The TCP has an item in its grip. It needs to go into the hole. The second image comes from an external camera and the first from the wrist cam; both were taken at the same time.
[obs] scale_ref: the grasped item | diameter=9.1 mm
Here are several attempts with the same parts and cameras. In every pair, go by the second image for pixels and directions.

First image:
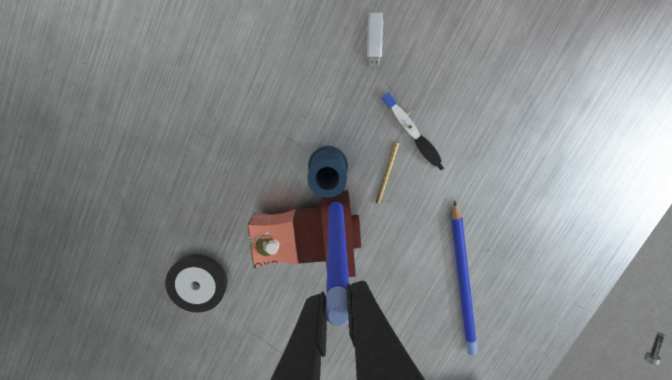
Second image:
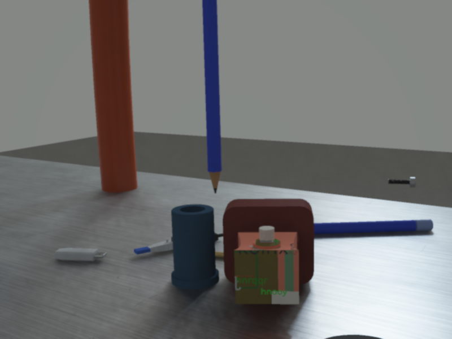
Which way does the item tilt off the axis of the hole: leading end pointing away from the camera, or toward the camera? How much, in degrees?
0°

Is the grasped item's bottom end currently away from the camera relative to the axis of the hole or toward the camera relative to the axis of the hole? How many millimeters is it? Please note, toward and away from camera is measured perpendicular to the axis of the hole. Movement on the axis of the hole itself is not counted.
Away, 2.7 mm
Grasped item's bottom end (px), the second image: [215, 193]
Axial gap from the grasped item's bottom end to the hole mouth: 9.4 mm

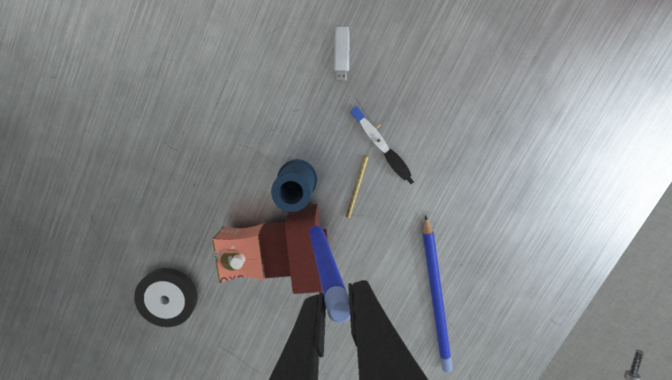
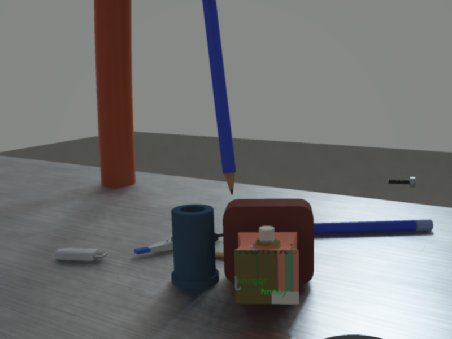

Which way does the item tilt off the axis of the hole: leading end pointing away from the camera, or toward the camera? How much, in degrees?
Toward, 8°

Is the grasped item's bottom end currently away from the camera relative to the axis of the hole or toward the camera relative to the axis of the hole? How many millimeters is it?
Away, 11.7 mm
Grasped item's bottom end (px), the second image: [232, 194]
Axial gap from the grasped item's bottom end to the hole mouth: 5.9 mm

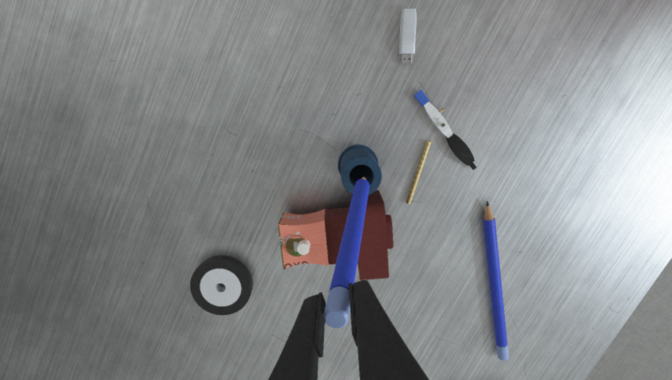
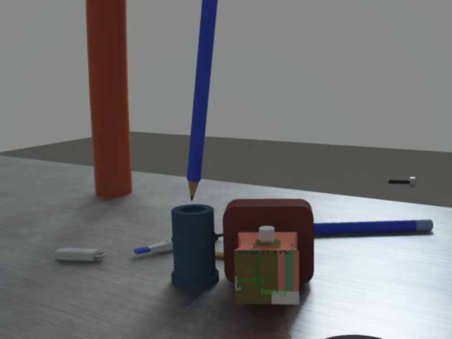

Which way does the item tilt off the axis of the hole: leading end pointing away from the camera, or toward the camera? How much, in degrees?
Away, 9°

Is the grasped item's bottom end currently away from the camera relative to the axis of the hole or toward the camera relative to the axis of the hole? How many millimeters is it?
Away, 1.4 mm
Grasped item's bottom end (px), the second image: [191, 200]
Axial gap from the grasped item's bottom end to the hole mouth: 5.3 mm

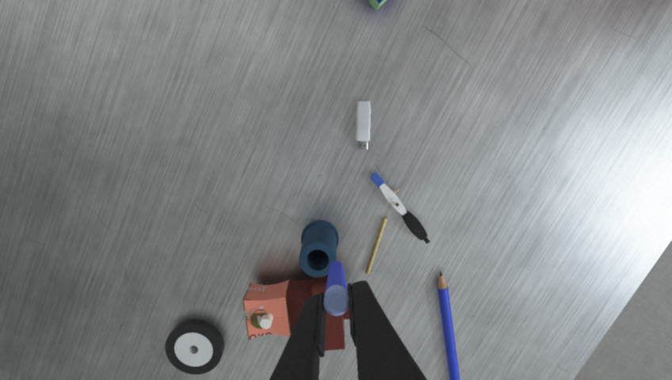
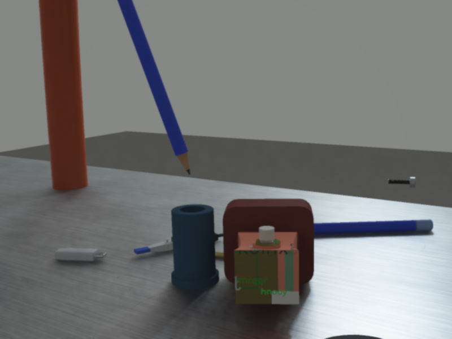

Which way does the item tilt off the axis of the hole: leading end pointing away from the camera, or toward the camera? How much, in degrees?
Toward, 4°

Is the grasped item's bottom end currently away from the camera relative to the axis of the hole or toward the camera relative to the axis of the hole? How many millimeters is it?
Away, 14.5 mm
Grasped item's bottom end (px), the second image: [189, 174]
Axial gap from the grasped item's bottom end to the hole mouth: 20.2 mm

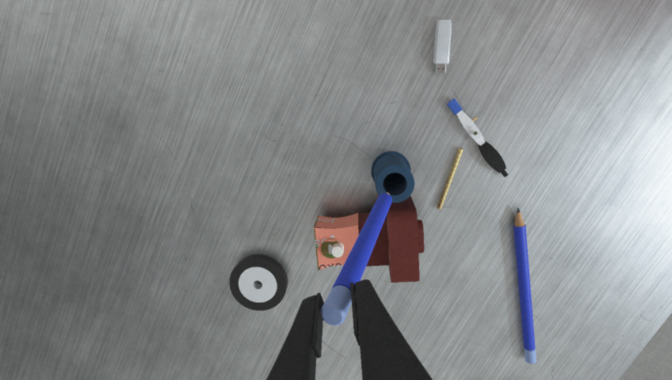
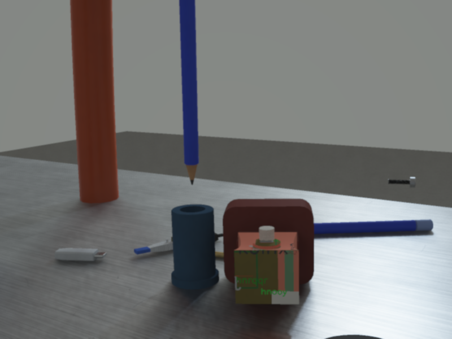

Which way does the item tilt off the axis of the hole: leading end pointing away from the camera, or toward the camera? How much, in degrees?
Away, 11°

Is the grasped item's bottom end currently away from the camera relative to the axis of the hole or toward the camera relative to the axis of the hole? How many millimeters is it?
Toward, 6.0 mm
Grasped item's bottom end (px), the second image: [192, 184]
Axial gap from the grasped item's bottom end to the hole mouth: 17.6 mm
